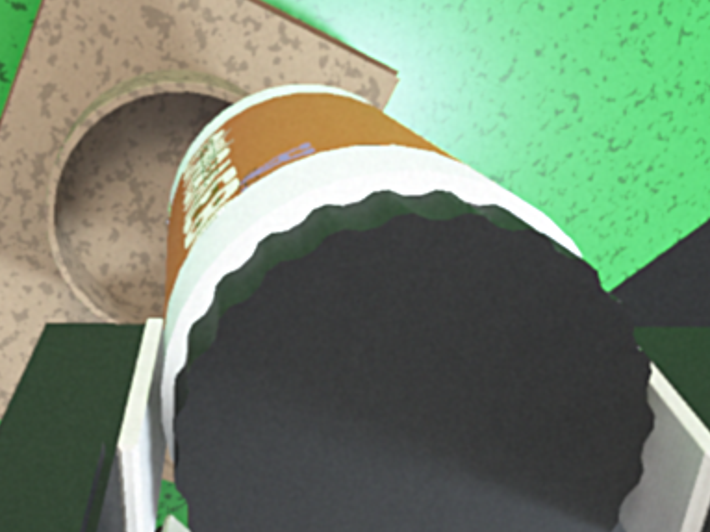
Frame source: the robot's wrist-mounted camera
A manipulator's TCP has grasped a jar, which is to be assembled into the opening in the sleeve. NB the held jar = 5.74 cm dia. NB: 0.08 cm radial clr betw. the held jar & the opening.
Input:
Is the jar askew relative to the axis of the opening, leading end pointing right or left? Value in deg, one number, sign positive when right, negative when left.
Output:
+1
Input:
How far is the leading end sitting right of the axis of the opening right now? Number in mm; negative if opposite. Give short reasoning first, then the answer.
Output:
Leading end at (297, 219), opening at (179, 221)
Gap along the axis ≈ 13.8 mm
Pushed straight in, it lands at (289, 203)
Its miss has a component of 109.8 px right
Scale that way ≈ 4.25 px/mm
Offset = 109.8 / 4.25 = 25.8 mm
=> +25.8
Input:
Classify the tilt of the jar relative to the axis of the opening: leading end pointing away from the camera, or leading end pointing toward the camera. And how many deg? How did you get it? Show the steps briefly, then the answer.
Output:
If it were straight, the jar would be seen about 18° from end-on
It's seen about 15° from end-on
Its rear end leans 18 - 15 = 3° toward the camera, so its leading end points away from the camera
=> away, 3 degrees
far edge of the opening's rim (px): (217, 331)
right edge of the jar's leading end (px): (413, 181)
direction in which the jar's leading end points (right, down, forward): [-0.03, -0.42, 0.90]
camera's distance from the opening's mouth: 22.3 cm
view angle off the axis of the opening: 16 degrees
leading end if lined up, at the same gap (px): (181, 238)
